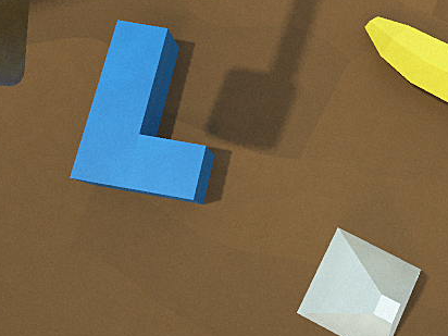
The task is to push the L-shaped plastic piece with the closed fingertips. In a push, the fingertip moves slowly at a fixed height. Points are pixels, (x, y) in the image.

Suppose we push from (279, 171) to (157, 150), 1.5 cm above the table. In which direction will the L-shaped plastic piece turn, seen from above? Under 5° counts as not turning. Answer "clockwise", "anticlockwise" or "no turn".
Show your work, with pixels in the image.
In the image, it goes mostly left.
The center of mass is at (141, 124).
The push's line passes below the center of mass.
Pushing left, below the center of mass, turns it clockwise.
Answer: clockwise
